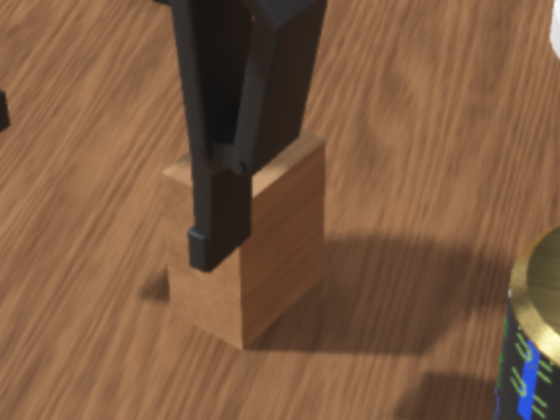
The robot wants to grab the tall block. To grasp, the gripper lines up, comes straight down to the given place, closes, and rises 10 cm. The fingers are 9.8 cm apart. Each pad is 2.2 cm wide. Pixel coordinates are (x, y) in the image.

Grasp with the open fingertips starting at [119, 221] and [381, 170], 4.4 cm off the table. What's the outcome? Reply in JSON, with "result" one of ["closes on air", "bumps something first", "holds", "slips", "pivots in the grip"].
{"result": "holds"}
